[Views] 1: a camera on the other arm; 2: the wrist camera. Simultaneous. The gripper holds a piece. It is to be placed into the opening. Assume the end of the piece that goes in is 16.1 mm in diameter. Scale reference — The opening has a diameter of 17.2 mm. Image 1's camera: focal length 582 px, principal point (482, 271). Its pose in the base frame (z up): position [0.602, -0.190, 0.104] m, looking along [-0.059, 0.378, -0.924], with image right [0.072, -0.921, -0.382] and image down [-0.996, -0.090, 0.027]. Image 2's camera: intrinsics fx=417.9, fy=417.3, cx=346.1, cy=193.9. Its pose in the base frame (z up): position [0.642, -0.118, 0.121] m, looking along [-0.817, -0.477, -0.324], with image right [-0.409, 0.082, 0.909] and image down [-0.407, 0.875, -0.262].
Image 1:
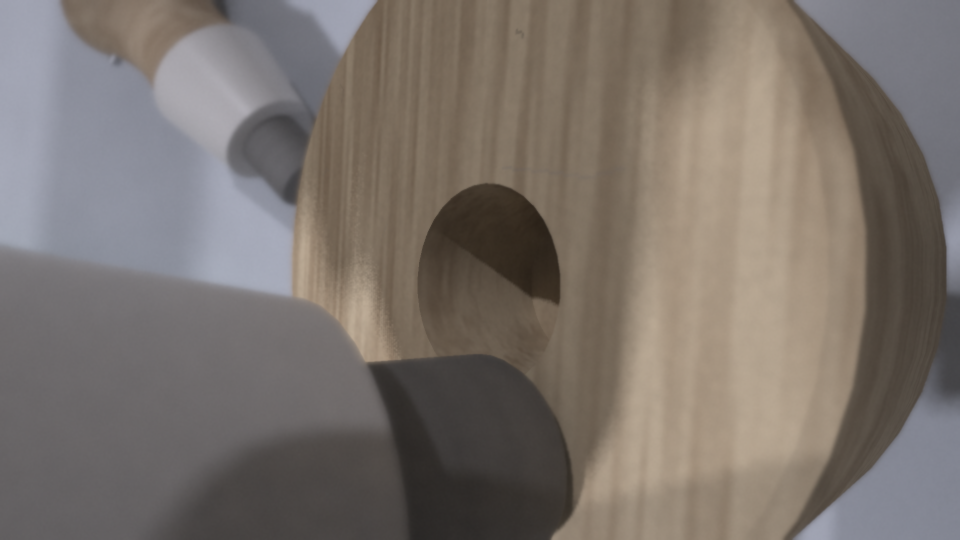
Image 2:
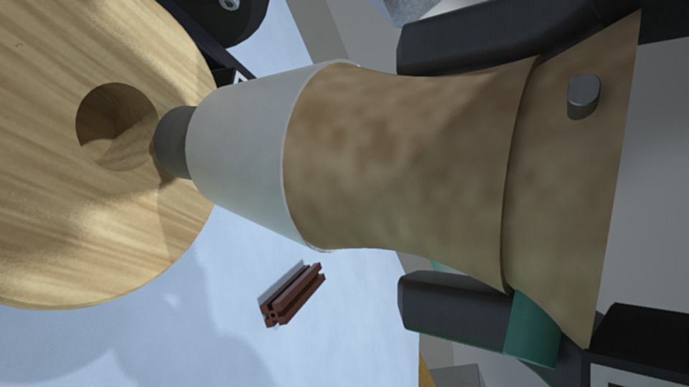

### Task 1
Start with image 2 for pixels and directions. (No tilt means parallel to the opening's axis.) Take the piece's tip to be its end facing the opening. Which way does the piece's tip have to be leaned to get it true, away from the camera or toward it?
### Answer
Toward
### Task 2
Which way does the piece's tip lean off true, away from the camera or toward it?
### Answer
Away
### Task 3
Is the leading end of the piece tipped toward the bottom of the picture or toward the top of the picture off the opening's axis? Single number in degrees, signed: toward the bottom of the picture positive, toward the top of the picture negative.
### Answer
-1
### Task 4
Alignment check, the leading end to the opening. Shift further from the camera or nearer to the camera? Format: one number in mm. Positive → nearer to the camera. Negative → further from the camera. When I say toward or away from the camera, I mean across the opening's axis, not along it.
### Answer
14
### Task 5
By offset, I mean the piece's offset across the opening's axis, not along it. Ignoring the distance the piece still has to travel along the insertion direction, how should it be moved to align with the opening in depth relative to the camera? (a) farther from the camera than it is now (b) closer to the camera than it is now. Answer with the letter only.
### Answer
b
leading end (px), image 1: (491, 456)
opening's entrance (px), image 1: (480, 285)
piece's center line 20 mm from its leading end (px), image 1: (227, 519)
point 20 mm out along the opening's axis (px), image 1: (242, 287)
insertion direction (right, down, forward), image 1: [0.72, 0.01, 0.70]
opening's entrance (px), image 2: (121, 127)
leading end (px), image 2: (184, 142)
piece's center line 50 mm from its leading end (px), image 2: (386, 163)
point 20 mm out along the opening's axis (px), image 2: (192, 131)
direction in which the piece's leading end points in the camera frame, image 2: [-0.85, -0.13, 0.52]
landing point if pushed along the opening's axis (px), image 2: (179, 142)
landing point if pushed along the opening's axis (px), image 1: (506, 451)
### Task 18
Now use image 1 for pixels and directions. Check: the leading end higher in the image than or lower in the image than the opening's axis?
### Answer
lower
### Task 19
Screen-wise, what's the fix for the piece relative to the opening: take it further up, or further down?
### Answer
Take it further up on the screen.
